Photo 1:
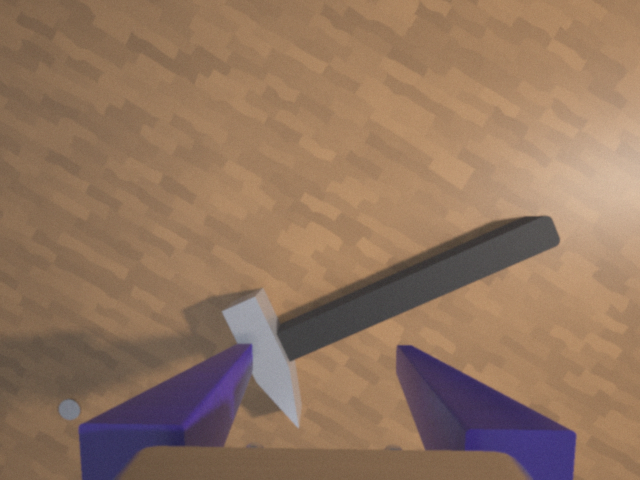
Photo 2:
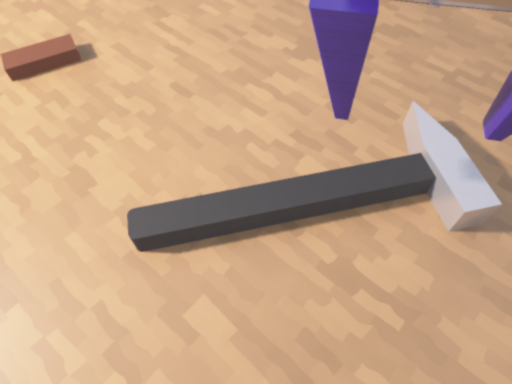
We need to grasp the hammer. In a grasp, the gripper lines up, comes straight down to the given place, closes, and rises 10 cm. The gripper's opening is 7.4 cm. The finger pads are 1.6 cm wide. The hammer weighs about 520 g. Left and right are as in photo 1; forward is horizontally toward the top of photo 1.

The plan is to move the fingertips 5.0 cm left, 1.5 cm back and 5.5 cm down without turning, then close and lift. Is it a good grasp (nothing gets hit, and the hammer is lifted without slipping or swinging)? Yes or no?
No

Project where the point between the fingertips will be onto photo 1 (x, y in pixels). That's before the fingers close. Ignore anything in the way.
(254, 339)
